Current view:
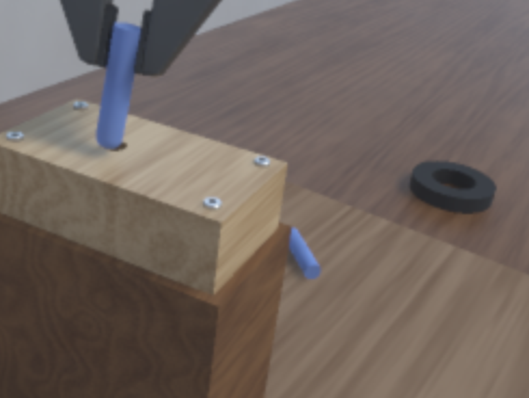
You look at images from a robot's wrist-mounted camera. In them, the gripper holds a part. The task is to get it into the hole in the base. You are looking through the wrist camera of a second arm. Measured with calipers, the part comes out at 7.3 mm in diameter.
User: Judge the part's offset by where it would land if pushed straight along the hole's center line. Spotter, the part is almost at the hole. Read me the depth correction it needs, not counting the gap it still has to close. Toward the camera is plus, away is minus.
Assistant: -6.5 mm

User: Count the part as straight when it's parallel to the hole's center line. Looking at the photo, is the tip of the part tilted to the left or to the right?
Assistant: To the left.

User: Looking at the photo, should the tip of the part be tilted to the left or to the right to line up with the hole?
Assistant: To the right.

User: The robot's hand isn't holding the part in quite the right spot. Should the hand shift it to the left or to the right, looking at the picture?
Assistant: It should shift it to the right.
